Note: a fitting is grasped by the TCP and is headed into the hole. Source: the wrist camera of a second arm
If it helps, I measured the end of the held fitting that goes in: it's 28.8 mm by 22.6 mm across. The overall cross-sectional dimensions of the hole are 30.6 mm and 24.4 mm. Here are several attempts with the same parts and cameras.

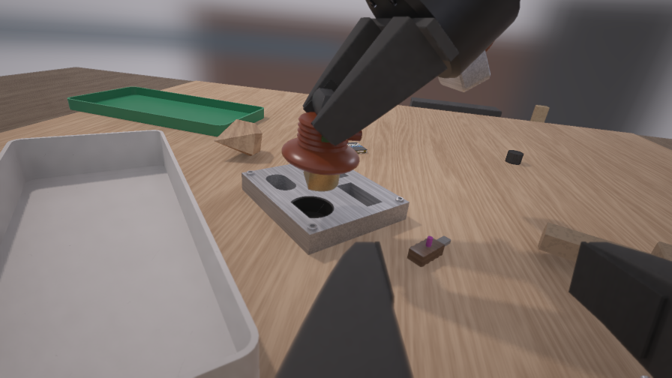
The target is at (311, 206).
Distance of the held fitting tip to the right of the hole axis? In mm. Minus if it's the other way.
2.8
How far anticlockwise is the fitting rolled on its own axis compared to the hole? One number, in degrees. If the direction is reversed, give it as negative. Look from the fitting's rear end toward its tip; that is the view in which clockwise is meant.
-25
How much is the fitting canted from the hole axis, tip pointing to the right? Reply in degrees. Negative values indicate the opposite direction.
-3

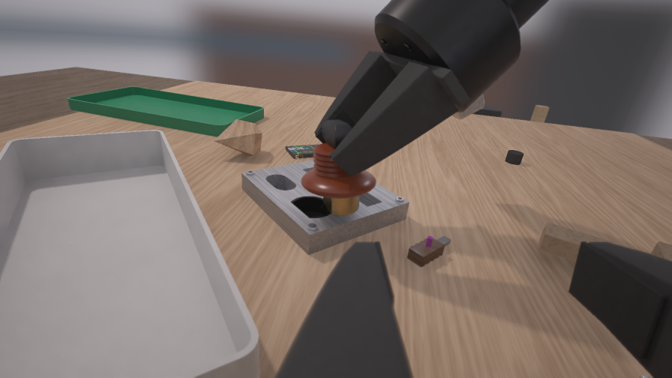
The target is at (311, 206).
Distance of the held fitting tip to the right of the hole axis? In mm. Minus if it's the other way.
19.4
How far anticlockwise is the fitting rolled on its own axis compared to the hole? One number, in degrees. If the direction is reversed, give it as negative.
-21
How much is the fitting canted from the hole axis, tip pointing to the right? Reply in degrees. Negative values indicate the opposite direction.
6

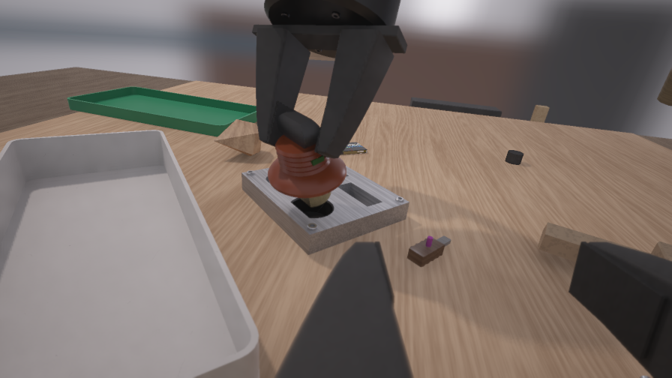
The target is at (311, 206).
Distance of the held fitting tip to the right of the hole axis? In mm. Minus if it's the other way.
-0.8
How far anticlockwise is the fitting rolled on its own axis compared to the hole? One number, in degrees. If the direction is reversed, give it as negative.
1
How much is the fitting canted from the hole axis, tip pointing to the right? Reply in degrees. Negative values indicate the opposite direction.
11

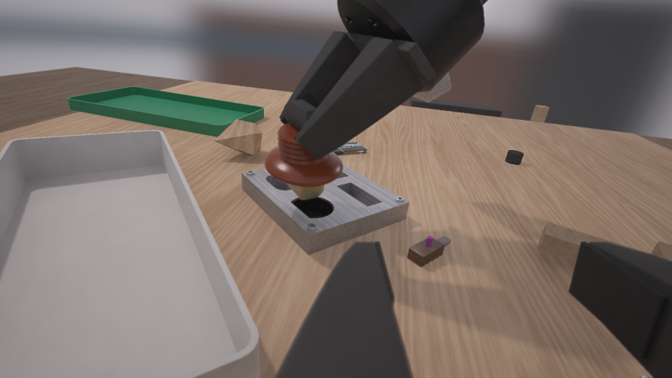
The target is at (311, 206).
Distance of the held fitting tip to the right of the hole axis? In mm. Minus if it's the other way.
-6.3
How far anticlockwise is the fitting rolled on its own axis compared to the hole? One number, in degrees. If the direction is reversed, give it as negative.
-5
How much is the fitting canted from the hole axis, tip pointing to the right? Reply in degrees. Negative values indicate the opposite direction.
2

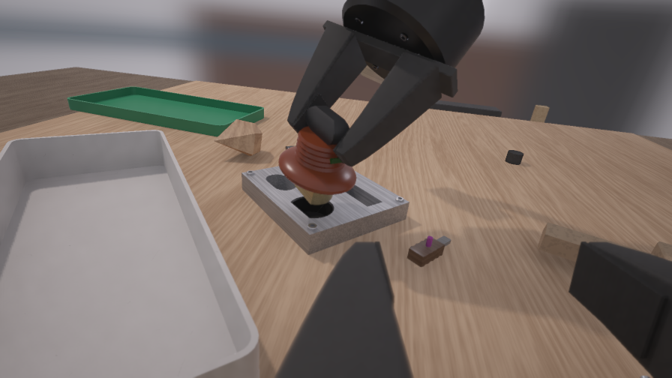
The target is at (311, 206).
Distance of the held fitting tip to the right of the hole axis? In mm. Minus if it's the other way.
-0.2
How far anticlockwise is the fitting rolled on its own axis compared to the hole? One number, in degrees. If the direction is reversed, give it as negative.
-2
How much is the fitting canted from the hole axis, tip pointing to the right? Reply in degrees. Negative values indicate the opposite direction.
-7
